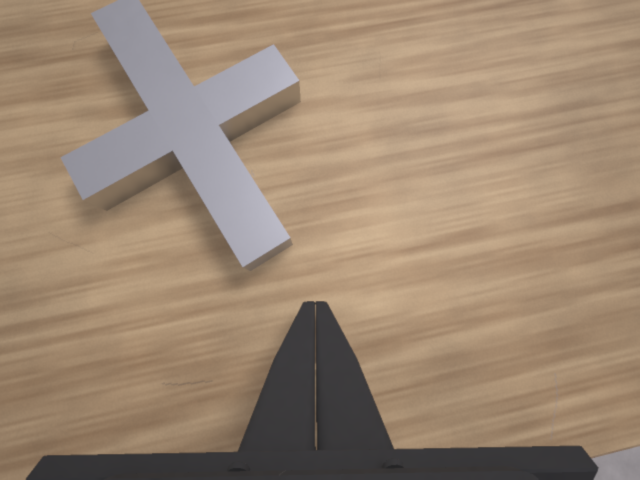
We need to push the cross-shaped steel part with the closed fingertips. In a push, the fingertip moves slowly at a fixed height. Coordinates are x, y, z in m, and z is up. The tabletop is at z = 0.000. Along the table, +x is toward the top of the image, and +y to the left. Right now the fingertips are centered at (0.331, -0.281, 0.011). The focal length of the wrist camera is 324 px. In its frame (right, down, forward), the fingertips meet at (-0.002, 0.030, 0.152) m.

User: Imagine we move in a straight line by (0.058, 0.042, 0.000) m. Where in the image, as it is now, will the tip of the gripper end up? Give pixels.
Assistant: (230, 186)

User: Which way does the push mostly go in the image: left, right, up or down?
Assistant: up

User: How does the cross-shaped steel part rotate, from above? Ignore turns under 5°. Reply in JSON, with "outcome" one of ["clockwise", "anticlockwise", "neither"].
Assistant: {"outcome": "neither"}
